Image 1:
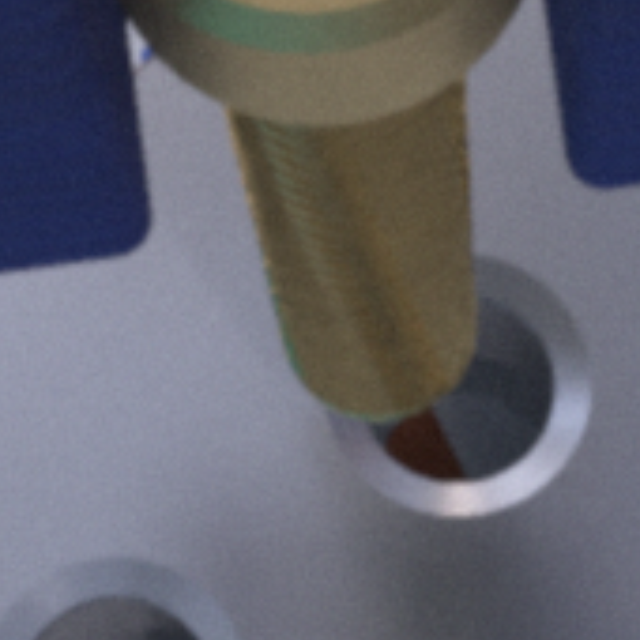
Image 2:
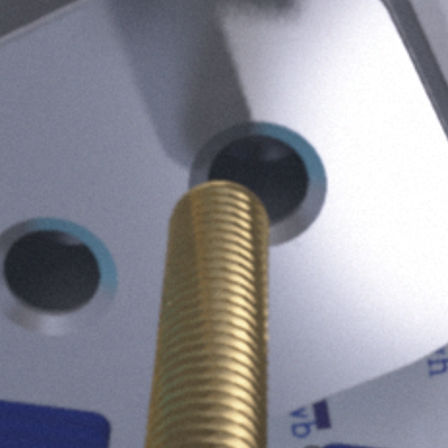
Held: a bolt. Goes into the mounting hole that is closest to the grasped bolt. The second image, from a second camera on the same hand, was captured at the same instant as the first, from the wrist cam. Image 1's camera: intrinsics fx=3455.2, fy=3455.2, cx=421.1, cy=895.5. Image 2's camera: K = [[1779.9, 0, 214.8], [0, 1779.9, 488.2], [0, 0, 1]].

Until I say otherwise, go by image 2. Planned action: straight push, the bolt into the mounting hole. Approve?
Not yet. Move the bolt 4 mm right and 1 mm farther from the camera. Then slide it straight in.
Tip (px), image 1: [378, 329]
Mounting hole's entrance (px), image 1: [457, 384]
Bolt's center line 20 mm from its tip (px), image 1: [361, 208]
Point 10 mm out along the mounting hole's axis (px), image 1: [454, 333]
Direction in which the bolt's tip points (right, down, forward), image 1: [0.02, 0.11, 0.99]
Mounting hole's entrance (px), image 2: [258, 186]
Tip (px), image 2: [219, 224]
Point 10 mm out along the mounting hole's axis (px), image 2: [256, 232]
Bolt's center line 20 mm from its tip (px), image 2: [212, 330]
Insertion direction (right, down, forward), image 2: [0.03, -0.59, 0.81]
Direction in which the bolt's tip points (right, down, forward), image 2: [0.03, -0.59, 0.81]
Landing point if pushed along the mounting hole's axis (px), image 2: [222, 176]
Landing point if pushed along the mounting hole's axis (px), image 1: [385, 382]
